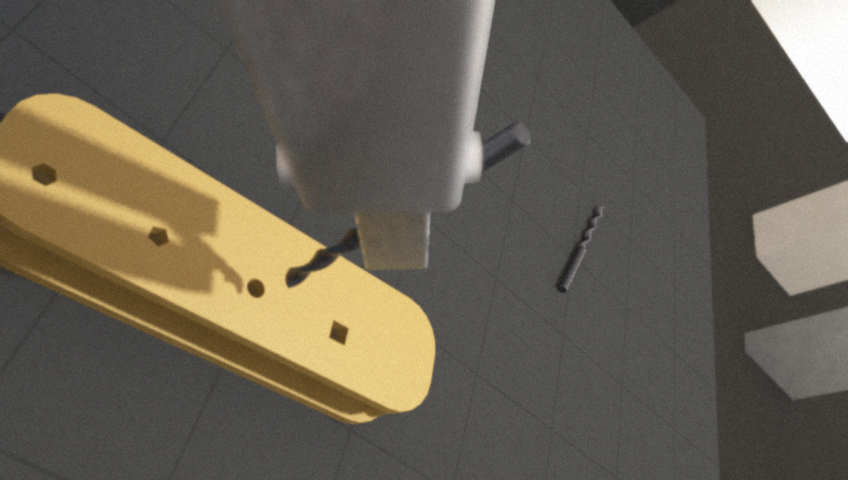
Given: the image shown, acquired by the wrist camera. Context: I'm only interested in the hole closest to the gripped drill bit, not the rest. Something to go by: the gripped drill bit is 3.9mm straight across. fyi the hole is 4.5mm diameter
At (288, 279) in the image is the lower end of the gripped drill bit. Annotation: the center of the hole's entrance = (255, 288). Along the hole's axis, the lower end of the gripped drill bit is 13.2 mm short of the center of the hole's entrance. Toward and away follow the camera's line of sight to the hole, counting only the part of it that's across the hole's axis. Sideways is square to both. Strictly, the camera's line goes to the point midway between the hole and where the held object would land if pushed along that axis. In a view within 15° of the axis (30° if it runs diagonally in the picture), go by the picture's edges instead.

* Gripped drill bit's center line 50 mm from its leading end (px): (460, 171)
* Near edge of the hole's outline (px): (248, 292)
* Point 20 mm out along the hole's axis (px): (308, 259)
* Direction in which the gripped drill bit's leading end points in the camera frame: [-0.68, 0.38, 0.63]
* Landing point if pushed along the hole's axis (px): (255, 297)
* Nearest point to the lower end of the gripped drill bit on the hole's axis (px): (289, 269)

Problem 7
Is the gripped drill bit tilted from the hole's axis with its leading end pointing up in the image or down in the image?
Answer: Down

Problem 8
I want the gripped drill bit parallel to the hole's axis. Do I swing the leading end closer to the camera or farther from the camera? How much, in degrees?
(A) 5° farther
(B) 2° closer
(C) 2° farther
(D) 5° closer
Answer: C

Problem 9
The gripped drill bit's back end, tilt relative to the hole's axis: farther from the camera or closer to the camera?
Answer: Farther

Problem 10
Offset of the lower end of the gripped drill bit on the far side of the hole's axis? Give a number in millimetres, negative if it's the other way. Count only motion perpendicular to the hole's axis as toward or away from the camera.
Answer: -1.3

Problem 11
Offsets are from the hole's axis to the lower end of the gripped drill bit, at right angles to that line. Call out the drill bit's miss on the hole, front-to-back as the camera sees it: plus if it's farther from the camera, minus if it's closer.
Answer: -1.3 mm

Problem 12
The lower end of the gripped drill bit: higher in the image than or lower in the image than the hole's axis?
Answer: Lower

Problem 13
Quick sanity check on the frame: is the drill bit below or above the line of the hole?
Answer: Below
